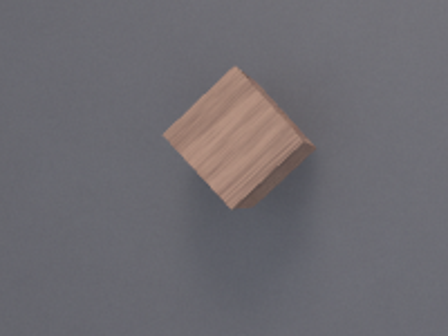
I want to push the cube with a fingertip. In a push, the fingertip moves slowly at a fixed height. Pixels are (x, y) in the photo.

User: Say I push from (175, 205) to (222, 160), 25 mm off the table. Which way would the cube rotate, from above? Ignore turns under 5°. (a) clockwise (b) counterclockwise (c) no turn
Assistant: c
